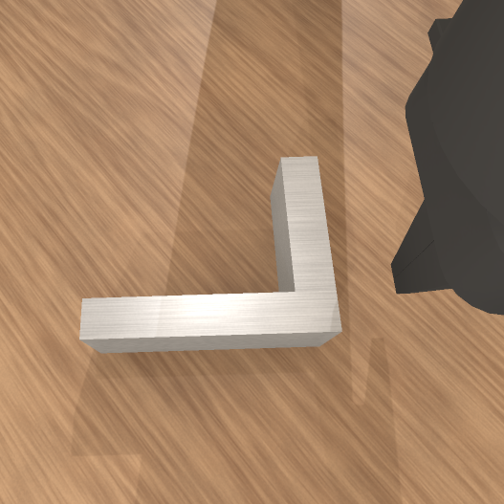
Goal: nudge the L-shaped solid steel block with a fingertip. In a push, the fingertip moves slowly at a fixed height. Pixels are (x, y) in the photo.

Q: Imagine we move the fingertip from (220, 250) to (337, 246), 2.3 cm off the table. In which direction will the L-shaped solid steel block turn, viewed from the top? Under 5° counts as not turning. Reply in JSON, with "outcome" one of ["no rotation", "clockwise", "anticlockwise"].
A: {"outcome": "clockwise"}
